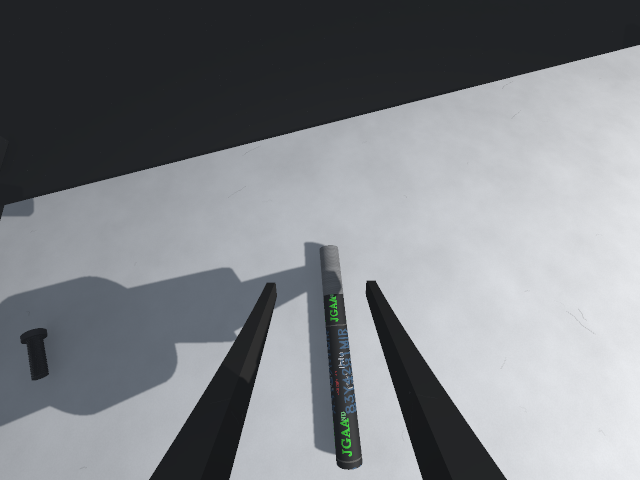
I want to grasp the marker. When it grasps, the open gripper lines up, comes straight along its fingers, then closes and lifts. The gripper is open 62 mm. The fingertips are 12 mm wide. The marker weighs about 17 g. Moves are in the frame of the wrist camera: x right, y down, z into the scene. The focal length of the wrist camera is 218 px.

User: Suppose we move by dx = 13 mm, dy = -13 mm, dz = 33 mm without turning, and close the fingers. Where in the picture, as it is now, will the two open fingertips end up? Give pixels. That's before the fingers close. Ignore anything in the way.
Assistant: (299, 264) and (372, 262)

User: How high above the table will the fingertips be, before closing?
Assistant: 7 mm

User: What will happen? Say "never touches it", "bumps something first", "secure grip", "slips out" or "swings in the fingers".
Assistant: secure grip

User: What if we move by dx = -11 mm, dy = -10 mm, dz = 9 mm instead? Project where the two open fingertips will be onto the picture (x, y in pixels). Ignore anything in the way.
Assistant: (263, 272) and (348, 270)

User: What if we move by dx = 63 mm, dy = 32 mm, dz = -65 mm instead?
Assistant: (402, 408) and (561, 404)
